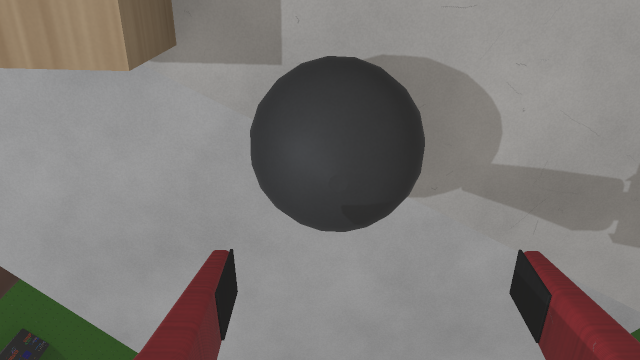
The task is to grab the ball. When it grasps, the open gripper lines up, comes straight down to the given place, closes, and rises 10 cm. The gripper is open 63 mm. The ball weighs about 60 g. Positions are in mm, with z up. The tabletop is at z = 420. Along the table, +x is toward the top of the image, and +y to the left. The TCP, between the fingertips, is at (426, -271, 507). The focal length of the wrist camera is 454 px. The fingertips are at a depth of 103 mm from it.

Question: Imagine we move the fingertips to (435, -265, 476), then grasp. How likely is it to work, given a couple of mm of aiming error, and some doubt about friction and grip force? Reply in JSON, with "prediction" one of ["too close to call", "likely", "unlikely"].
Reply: {"prediction": "unlikely"}

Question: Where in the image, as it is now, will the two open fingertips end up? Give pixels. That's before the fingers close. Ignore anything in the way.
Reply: (235, 177) and (460, 177)

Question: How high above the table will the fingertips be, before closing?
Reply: 56 mm

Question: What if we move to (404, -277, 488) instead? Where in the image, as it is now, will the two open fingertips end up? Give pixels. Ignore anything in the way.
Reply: (278, 293) and (499, 295)

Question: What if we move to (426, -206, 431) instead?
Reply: (103, 146) and (268, 145)
